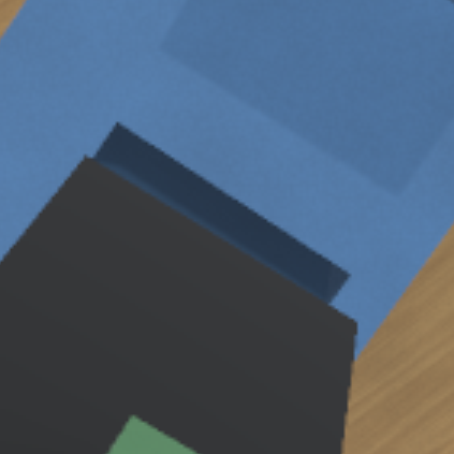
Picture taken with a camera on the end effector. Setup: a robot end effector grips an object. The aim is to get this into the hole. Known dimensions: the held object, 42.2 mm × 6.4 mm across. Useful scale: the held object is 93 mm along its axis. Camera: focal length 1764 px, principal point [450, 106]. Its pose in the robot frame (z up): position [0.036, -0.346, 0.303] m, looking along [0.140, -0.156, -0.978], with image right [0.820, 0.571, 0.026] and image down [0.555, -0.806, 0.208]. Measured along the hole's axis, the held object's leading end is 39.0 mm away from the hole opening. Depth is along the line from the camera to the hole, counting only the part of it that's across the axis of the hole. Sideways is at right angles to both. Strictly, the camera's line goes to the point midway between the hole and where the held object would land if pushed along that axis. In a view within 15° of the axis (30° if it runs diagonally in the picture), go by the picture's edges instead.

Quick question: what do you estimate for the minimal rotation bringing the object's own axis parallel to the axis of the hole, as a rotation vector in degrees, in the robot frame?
[-1, 1, 0]
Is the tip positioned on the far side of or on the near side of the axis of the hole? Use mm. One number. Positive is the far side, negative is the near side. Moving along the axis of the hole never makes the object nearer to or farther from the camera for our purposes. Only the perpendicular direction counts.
-6
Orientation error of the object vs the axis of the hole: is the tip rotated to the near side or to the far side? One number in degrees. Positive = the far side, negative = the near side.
0
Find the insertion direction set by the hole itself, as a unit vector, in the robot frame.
[0.00, 0.00, -1.00]
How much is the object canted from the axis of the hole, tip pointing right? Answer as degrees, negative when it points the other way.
1
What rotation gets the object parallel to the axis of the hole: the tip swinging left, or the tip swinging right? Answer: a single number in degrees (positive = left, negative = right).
1
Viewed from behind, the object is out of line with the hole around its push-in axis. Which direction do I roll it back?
Clockwise
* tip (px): [211, 258]
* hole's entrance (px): [222, 218]
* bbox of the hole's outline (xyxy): [91, 121, 351, 311]
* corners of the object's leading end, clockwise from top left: [86, 154], [358, 321], [332, 360], [61, 194]
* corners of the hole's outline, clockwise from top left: [117, 121], [351, 274], [324, 311], [91, 160]
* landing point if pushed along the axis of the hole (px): [238, 184]
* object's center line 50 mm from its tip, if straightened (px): [160, 398]
